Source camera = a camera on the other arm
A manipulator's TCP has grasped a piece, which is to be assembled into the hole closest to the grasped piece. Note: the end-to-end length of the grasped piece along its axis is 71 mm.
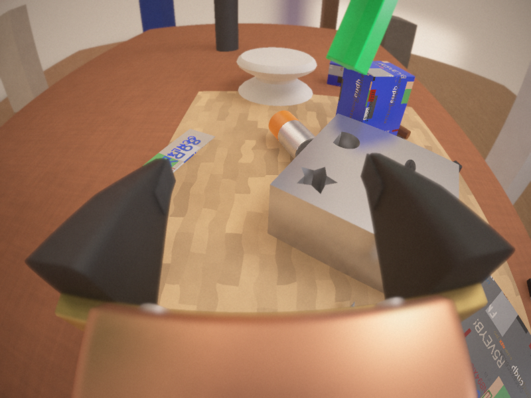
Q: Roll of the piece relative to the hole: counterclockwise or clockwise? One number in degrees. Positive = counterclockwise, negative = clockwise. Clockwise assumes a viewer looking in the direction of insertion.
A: 1
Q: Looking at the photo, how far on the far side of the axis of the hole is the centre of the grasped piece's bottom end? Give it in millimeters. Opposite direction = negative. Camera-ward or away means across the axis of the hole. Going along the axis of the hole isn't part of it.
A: -4.0
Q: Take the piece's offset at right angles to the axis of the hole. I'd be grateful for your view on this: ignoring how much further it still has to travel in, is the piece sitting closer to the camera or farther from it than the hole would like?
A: closer
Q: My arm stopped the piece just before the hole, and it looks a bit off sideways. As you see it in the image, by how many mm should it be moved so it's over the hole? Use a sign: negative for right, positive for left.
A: +3.0 mm
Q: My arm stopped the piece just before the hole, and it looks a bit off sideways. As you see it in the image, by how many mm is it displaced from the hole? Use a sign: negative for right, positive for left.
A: -3.0 mm
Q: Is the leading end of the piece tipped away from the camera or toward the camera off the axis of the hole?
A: Toward
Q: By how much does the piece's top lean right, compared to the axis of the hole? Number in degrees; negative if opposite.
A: 14
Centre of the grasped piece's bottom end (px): [344, 65]
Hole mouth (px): [316, 178]
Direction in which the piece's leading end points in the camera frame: [-0.35, 0.82, 0.44]
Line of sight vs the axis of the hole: 49°
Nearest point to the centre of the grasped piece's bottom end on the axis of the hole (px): [337, 61]
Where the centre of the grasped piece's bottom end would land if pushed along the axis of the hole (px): [320, 184]
